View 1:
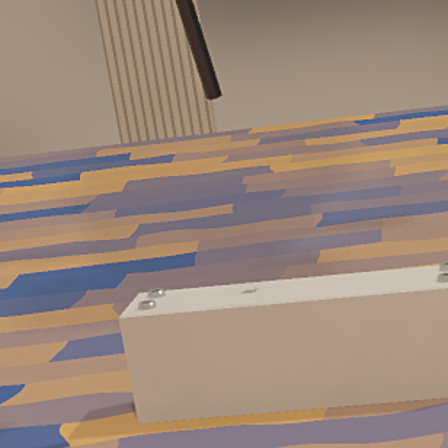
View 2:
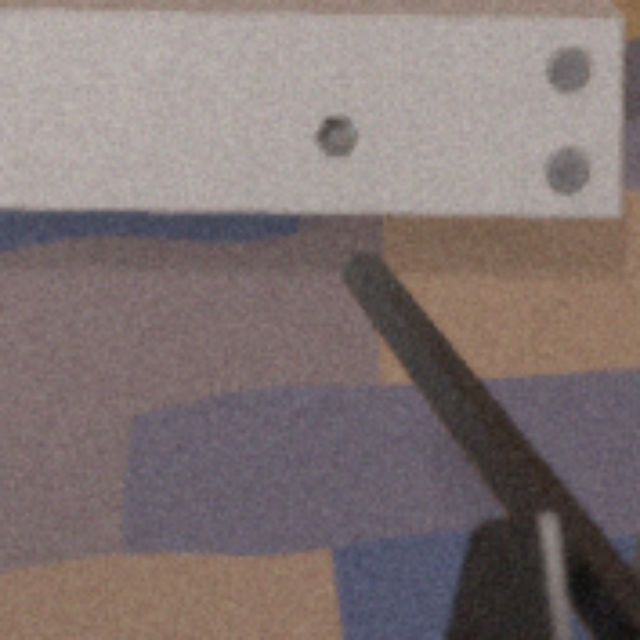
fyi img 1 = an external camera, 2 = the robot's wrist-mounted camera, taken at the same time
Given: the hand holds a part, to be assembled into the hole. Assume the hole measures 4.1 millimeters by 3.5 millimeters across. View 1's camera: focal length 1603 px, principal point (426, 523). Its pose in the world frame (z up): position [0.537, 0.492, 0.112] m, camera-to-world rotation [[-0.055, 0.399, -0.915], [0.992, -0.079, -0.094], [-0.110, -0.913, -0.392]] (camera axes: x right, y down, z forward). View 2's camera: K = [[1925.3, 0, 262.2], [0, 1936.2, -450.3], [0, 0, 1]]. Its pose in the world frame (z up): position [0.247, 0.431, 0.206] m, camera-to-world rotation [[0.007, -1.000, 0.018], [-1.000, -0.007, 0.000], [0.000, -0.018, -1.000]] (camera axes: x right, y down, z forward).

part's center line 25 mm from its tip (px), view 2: (443, 379)
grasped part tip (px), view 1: (214, 97)
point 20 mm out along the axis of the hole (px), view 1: (233, 200)
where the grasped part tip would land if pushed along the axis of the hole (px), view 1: (245, 293)

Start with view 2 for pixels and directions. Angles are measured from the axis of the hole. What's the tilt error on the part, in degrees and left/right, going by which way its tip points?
9° left

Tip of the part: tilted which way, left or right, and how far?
9° to the left
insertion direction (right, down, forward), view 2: [0.00, 0.02, 1.00]
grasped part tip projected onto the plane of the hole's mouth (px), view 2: (340, 112)
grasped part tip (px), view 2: (364, 273)
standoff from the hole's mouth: 42.2 mm
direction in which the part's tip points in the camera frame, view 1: [0.25, 0.85, 0.47]
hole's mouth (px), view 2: (338, 138)

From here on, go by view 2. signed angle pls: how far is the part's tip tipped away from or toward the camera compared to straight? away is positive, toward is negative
+5°
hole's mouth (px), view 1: (248, 290)
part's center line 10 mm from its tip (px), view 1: (199, 50)

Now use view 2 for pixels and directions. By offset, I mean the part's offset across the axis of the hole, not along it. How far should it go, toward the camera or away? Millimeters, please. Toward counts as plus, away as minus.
-2.3 mm

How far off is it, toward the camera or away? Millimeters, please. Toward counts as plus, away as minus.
+2.3 mm

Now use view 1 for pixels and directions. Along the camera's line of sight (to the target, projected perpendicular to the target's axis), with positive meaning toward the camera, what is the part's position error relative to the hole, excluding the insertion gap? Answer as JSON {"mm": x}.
{"mm": 2.3}

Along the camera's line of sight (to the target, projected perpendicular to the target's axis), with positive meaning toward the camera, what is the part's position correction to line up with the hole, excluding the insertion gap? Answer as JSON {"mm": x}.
{"mm": -2.3}
